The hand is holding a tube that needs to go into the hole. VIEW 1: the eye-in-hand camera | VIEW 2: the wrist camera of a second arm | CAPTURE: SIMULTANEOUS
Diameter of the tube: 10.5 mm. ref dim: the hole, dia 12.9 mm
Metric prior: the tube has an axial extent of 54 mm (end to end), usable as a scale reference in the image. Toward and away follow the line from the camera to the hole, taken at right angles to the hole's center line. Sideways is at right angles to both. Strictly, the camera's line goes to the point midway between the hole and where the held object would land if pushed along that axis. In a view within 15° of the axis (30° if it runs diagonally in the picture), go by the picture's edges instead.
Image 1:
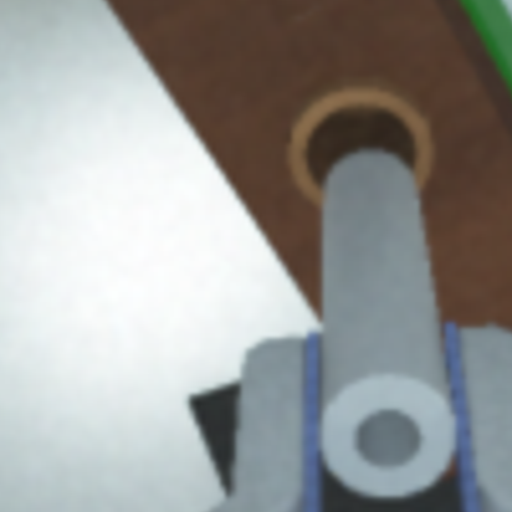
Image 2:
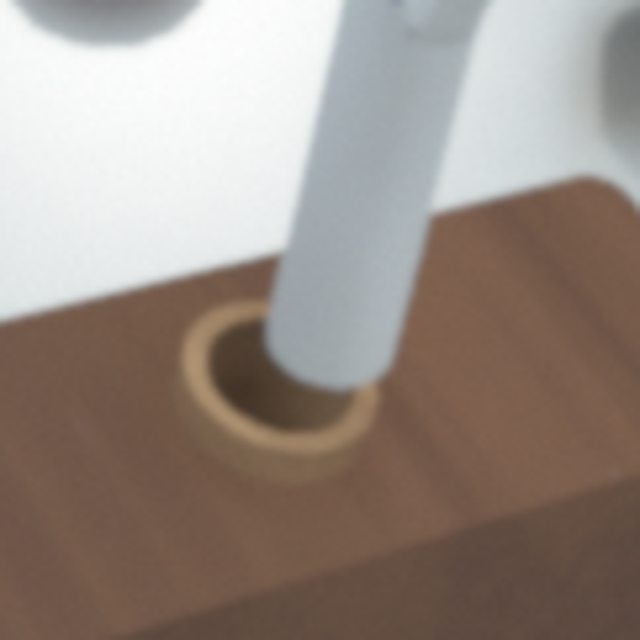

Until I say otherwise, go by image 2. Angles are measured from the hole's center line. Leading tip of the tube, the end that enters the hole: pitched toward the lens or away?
Away
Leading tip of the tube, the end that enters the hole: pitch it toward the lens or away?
Toward the lens
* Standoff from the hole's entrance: 3.9 mm
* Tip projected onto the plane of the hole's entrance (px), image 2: (316, 372)
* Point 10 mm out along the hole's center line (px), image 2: (314, 292)
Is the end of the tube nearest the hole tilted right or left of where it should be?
right
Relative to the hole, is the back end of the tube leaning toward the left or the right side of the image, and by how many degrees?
Toward the left side, 6 degrees
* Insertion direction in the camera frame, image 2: [-0.21, 0.72, 0.67]
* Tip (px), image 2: (329, 340)
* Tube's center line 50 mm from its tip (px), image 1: (386, 411)
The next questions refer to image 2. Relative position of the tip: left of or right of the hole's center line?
Right
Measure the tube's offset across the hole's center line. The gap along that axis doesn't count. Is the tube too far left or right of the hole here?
right
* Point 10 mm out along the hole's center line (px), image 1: (362, 194)
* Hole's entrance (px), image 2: (280, 375)
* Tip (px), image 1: (370, 194)
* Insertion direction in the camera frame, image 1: [0.01, -0.42, 0.91]
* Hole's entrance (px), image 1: (361, 155)
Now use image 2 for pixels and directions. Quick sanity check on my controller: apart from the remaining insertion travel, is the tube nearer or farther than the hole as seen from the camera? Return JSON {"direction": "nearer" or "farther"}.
{"direction": "farther"}
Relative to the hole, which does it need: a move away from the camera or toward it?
toward
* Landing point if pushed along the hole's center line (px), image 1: (369, 179)
